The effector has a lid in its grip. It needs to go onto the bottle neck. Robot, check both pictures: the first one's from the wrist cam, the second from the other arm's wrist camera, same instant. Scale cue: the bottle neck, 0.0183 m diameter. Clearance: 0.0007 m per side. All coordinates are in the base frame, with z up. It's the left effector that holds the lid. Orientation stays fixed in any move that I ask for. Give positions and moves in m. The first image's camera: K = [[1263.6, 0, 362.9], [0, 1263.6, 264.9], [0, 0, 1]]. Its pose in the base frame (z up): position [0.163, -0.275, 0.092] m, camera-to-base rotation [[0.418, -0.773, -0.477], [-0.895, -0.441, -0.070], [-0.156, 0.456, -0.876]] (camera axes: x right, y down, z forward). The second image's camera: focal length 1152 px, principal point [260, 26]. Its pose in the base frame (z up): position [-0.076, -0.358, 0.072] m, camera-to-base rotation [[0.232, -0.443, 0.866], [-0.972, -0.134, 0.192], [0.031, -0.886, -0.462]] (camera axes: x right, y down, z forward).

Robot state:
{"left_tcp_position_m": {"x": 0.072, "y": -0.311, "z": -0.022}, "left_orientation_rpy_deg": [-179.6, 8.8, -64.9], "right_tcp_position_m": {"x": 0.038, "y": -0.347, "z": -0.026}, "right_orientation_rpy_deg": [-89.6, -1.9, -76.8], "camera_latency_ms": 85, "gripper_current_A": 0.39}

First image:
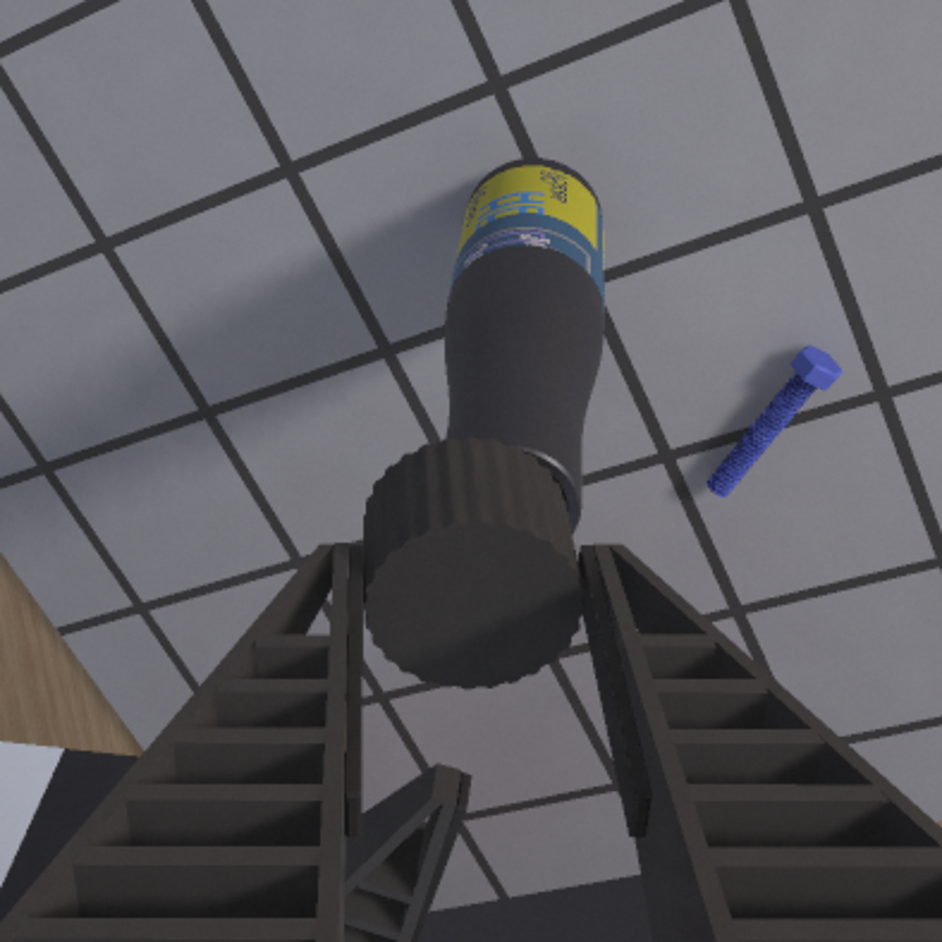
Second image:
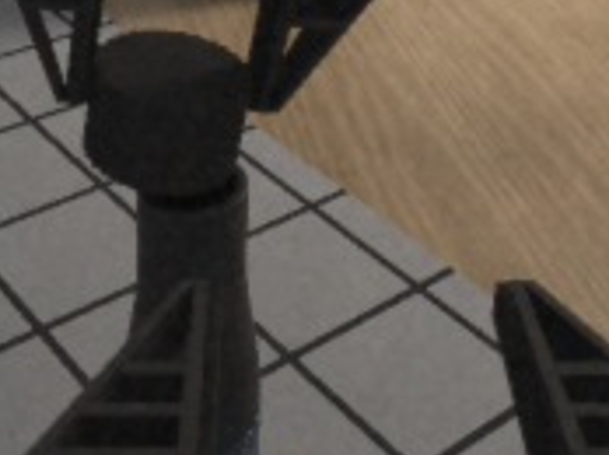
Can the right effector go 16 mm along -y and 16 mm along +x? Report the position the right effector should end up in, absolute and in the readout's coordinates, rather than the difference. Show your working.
Now at {"x": 0.038, "y": -0.347, "z": -0.026}
Move by {"x": 0.016, "y": -0.016, "z": 0.000}
x: 0.038 + 0.016 = 0.054
y: -0.347 - 0.016 = -0.363
z: -0.026 + 0.000 = -0.026
=> {"x": 0.054, "y": -0.363, "z": -0.026}
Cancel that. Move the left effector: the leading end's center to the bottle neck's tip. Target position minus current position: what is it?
{"x": 0.001, "y": -0.005, "z": -0.005}
